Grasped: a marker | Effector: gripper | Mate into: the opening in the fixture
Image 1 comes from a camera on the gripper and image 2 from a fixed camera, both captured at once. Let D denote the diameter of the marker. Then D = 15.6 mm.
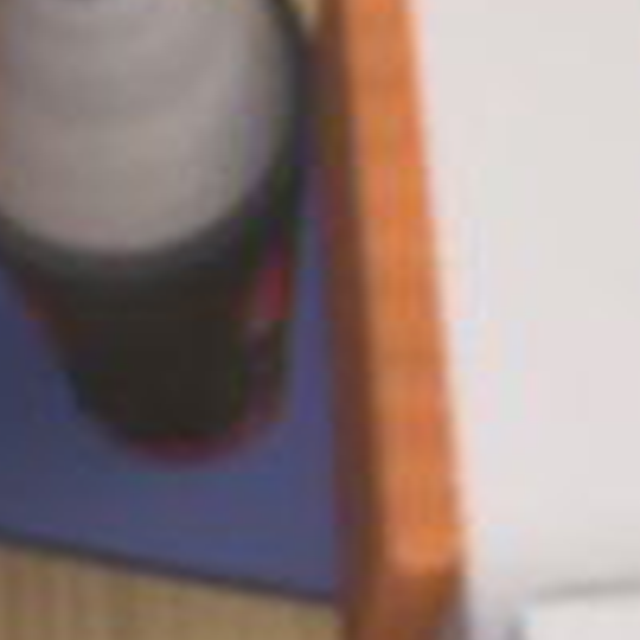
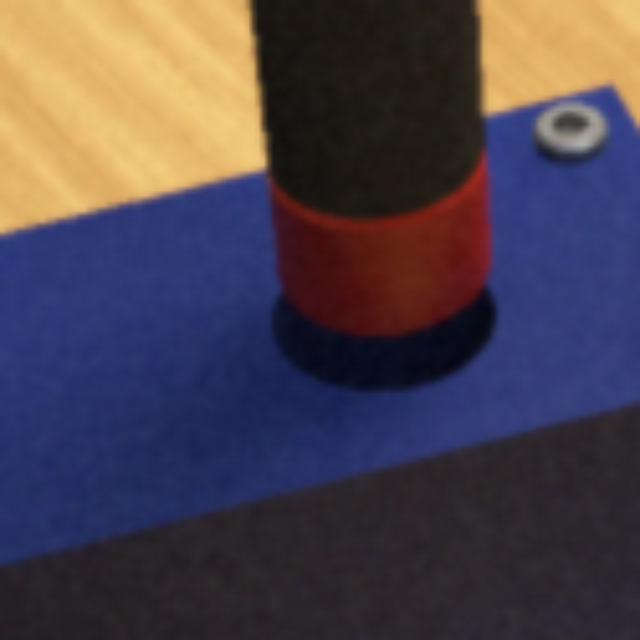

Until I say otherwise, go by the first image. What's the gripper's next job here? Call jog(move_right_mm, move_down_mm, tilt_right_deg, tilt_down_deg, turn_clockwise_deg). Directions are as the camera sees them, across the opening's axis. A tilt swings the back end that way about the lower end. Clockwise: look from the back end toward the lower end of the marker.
jog(-0.1, -0.3, 2, 0, 0)
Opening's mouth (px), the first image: (178, 363)
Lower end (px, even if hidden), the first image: (180, 361)
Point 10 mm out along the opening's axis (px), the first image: (179, 347)
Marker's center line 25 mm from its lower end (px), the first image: (169, 313)
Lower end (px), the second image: (385, 272)
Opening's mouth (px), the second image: (383, 316)
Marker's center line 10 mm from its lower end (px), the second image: (376, 163)
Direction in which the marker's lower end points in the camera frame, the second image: [0.10, 0.58, 0.81]
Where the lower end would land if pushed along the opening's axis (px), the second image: (386, 318)
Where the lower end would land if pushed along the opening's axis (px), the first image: (179, 367)
